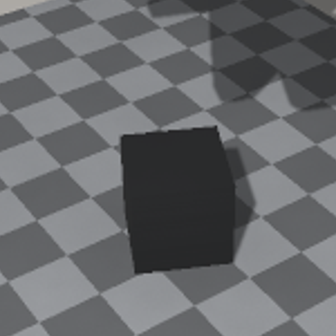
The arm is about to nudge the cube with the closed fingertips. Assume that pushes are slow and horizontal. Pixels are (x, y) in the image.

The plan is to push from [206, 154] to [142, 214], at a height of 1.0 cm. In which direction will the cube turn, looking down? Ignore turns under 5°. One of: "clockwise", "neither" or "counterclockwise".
counterclockwise
